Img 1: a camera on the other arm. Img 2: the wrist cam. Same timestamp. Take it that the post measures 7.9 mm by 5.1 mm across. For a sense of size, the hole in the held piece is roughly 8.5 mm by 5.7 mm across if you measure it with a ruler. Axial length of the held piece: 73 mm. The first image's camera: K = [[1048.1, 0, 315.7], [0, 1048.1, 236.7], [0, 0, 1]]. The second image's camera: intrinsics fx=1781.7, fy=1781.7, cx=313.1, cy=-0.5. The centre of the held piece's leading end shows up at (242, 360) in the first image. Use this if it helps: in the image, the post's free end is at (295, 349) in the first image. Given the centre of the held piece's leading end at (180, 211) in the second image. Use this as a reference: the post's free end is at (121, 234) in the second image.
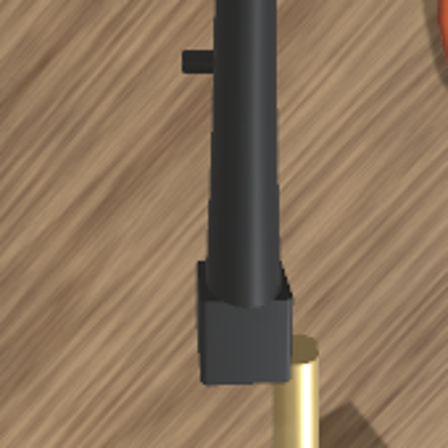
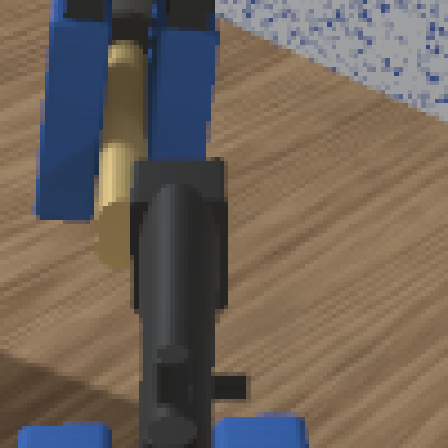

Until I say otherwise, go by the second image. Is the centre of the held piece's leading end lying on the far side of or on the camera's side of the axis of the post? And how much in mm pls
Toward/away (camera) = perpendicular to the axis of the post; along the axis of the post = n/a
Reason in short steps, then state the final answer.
The second image: leading end at (180, 211), post at (121, 234)
The first image: leading end at (242, 360), post at (295, 349)
Let g be the gap along the axis, d the offset away from the second image's camera, and s the offset to the right in the second image
s ≈ 6.0 mm
In the second image it looks -2.3 mm out along the axis: 0.46 g + 0.89 d - 0.03 s = -2.3
In the first image it looks -1.1 mm out along the axis: 0.9 g + 0.43 d - 0.05 s = -1.1
Solving: g = 0.3 mm, d = -2.6 mm
Answer: camera's side, 2.6 mm
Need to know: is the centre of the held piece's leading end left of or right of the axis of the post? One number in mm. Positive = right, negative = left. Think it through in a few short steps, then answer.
Leading end at (180, 211), post at (121, 234)
Gap along the axis ≈ 0.4 mm
Pushed straight on, it lands at (180, 209)
Its miss has a component of 59.7 px right
Scale that way ≈ 10.02 px/mm
Offset = 59.7 / 10.02 = 6.0 mm
Answer: 6.0
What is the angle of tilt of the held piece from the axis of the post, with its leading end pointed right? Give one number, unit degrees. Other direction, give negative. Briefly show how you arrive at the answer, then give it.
Leading end at (180, 211)
30 mm back along its center line: (176, 377)
If it were straight, that would be at (189, 373)
The difference has a component of 12.4 px left
At about 11.91 px/mm, that's 12.4 / 11.91 = 1.0 mm
Its tail end leans asin(1.0 / 30) = 2° that way, so its leading end points right
Answer: 2
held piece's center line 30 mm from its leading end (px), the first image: (244, 79)
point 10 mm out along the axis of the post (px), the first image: (294, 264)
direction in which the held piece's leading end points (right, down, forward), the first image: [-0.03, 0.95, 0.32]
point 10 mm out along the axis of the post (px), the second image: (120, 284)
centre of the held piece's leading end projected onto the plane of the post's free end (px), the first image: (242, 363)
